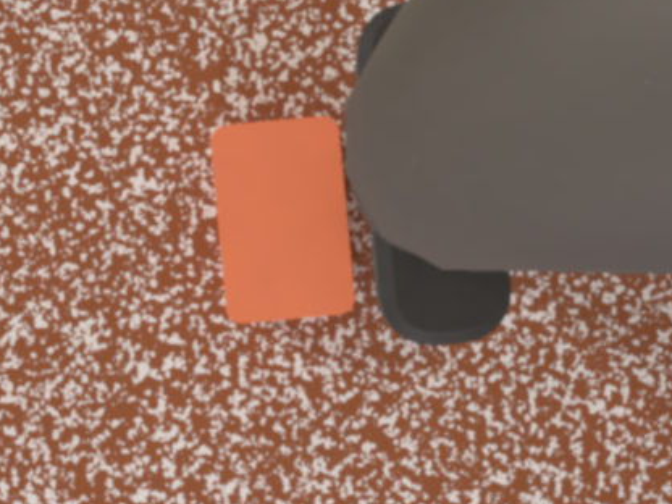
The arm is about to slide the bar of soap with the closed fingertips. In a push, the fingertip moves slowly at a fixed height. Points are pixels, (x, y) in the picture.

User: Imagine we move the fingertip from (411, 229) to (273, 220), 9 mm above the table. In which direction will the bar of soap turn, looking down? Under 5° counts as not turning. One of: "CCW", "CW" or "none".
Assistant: none
